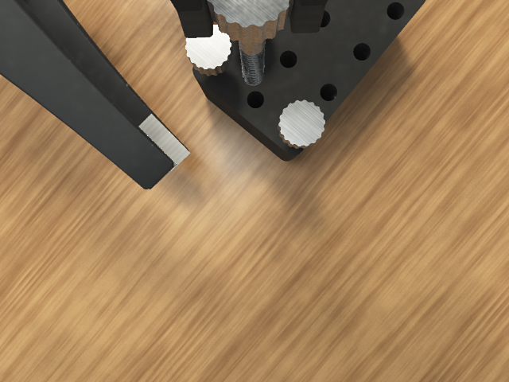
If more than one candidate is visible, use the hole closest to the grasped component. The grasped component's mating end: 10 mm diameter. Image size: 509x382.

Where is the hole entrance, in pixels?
(255, 99)
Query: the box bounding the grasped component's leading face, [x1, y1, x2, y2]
[243, 65, 263, 86]
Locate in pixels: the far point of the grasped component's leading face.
(252, 65)
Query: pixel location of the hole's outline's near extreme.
(255, 108)
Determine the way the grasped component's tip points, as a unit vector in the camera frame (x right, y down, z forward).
[0.01, -0.02, 1.00]
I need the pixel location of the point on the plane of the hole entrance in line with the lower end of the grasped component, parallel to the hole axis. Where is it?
(254, 99)
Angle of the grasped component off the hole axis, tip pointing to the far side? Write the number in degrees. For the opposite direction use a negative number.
0
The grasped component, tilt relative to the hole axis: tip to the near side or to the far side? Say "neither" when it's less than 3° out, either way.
neither
